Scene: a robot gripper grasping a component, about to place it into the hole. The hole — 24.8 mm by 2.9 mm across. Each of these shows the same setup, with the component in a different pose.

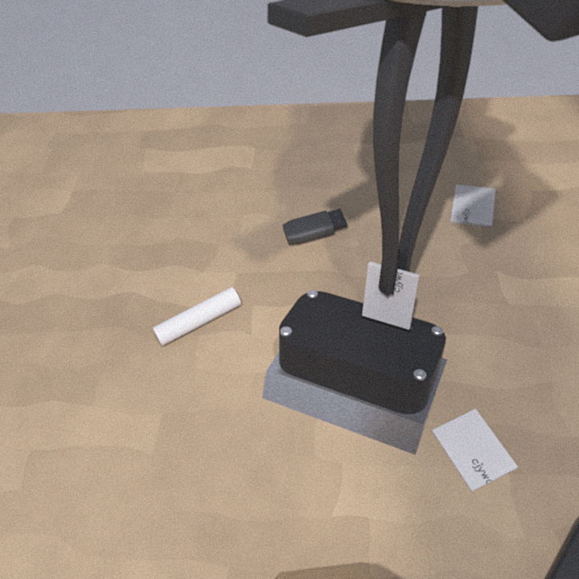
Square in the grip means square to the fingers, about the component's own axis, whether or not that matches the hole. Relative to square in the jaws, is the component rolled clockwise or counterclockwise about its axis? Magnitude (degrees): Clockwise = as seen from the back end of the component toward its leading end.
Counterclockwise, 27°
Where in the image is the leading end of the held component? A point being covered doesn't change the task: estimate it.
(386, 321)
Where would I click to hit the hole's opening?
(386, 322)

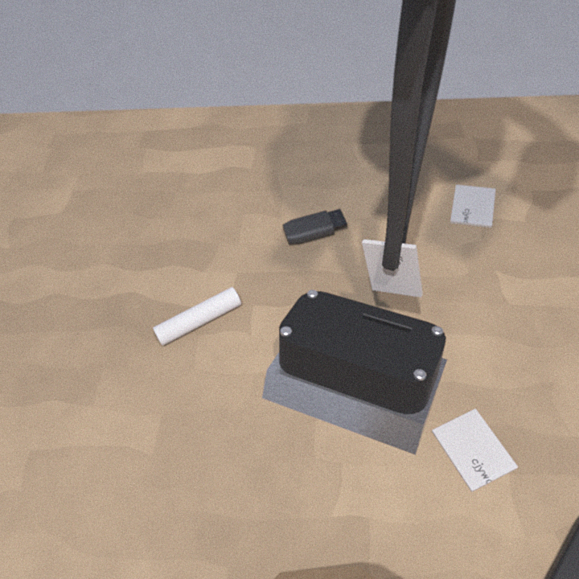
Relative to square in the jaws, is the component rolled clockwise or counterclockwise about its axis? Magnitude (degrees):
Clockwise, 1°
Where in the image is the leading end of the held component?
(397, 292)
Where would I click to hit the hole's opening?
(386, 322)

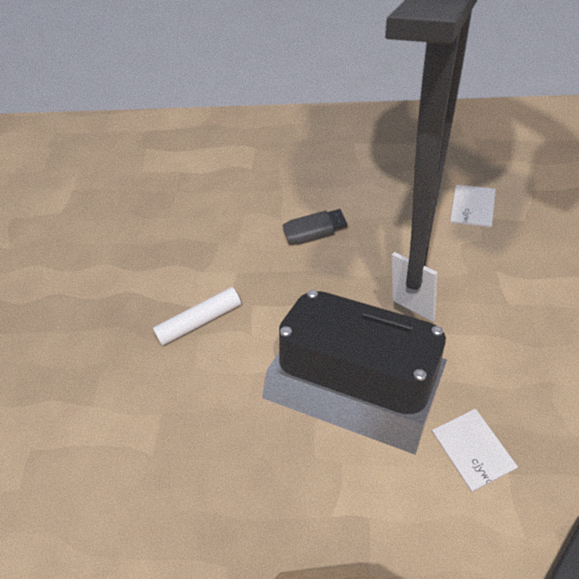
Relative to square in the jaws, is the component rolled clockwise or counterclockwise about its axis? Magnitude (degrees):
Clockwise, 24°
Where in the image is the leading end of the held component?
(413, 309)
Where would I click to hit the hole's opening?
(386, 322)

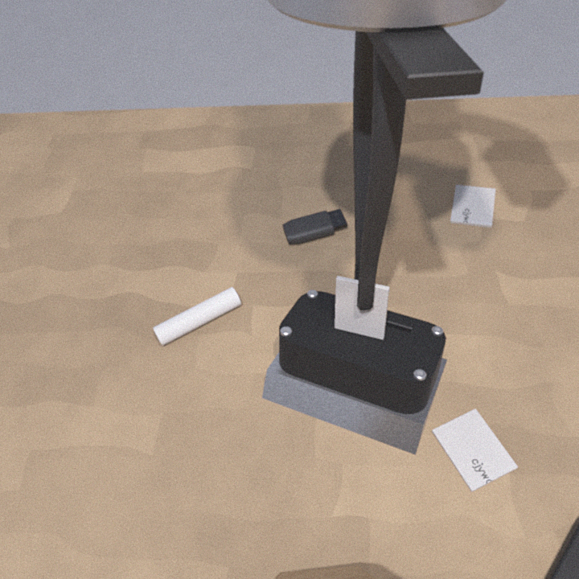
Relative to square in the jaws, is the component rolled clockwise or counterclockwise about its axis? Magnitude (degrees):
Clockwise, 26°
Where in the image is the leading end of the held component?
(359, 332)
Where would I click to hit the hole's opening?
(386, 322)

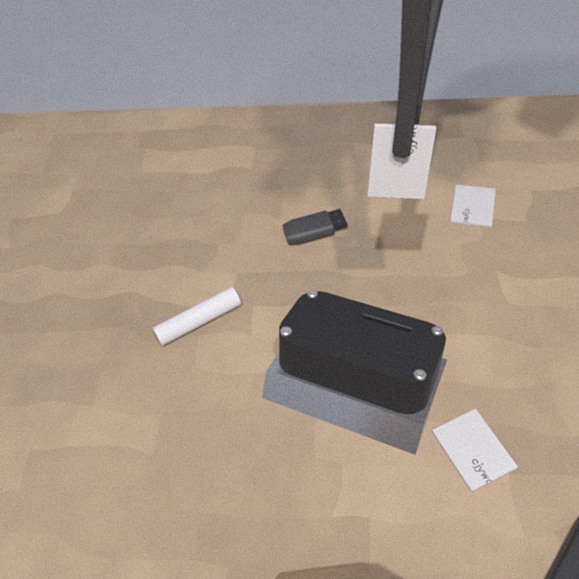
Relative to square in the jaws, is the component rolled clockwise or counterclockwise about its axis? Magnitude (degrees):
Counterclockwise, 21°
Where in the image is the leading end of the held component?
(395, 196)
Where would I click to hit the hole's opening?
(386, 322)

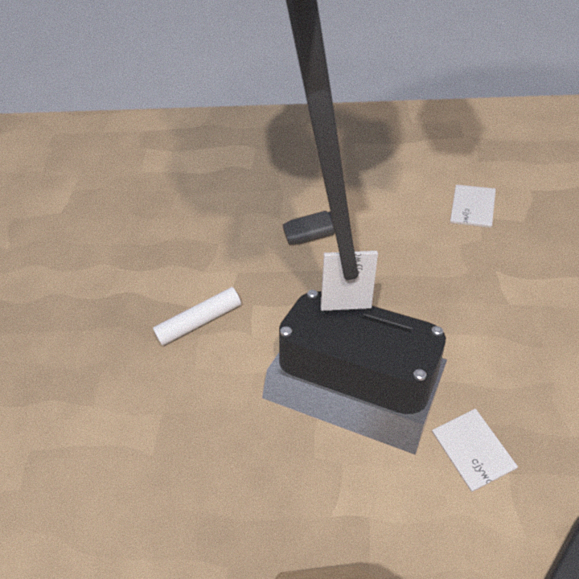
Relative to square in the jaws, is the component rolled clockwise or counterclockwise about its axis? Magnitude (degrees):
Counterclockwise, 4°
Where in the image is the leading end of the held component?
(346, 308)
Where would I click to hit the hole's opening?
(386, 322)

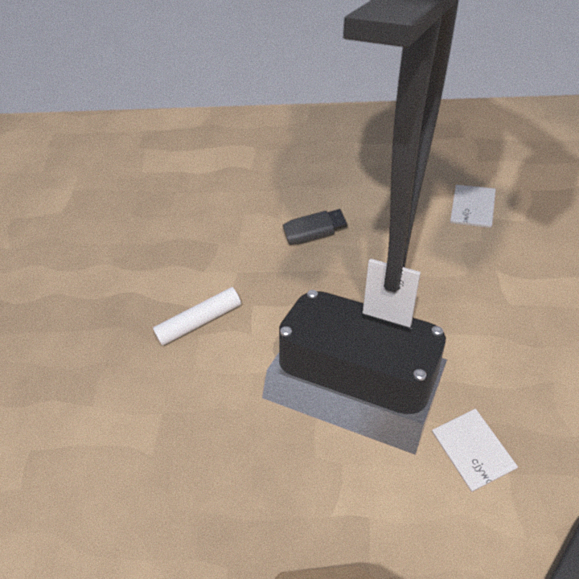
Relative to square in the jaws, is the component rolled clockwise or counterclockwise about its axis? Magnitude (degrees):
0°
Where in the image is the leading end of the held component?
(386, 319)
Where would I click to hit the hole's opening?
(386, 322)

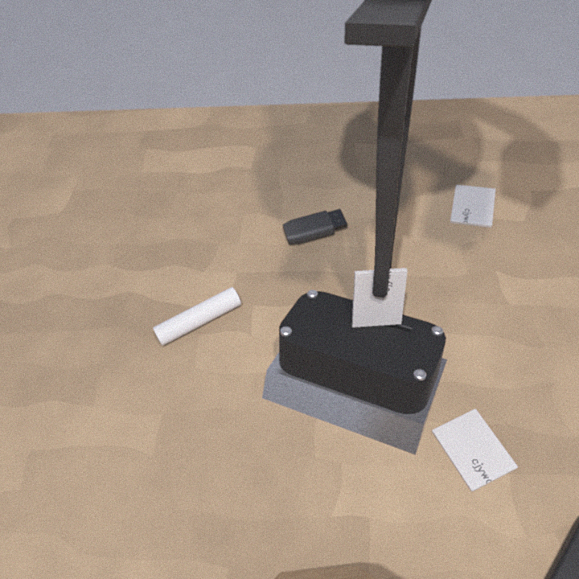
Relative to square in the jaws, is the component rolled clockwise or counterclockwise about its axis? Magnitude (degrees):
Counterclockwise, 20°
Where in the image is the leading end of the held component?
(376, 324)
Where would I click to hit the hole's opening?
(386, 322)
